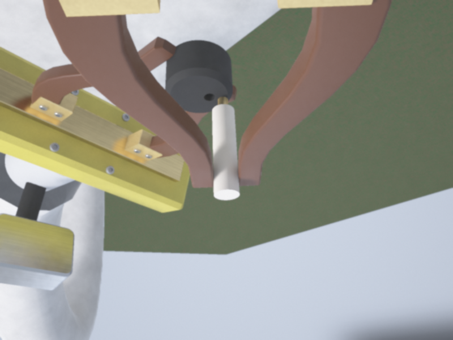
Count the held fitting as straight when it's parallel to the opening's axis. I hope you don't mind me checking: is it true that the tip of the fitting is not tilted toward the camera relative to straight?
No

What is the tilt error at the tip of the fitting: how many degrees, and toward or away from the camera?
2.2° toward the camera

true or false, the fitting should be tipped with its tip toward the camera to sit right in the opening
false

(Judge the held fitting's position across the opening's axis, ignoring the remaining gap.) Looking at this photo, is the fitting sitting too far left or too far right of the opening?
It's sitting too far right.

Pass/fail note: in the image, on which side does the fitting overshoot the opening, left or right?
Right
